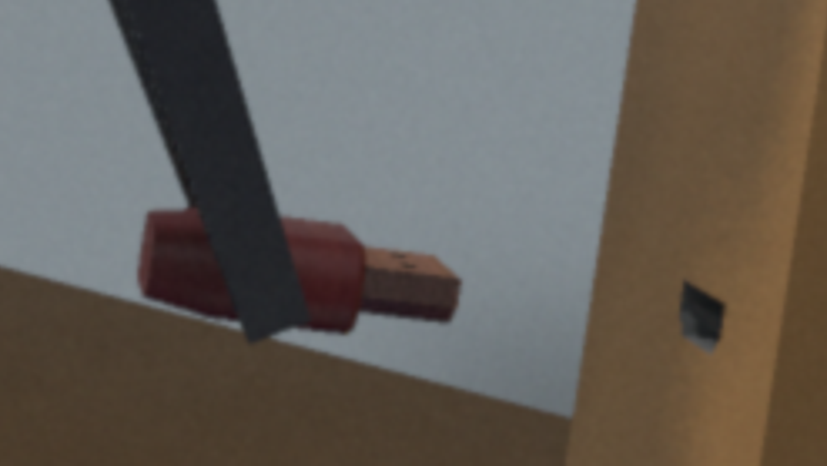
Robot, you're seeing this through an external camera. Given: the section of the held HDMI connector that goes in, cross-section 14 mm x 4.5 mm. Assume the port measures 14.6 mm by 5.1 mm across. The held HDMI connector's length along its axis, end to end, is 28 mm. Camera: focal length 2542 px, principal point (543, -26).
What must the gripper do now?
It's lined up and straight, so guide it straight in.

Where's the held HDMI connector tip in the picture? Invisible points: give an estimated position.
(445, 290)

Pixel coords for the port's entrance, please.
(700, 318)

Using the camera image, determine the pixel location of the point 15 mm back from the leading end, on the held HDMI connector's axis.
(284, 270)

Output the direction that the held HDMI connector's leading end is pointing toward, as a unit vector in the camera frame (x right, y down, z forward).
[0.97, 0.15, 0.21]

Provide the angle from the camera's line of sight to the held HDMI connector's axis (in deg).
79°

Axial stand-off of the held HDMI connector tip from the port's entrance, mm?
24.5 mm

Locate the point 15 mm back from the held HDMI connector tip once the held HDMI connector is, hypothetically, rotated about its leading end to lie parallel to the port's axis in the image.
(284, 271)

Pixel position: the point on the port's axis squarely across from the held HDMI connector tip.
(446, 287)

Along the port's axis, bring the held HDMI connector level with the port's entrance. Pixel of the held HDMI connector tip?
(699, 321)
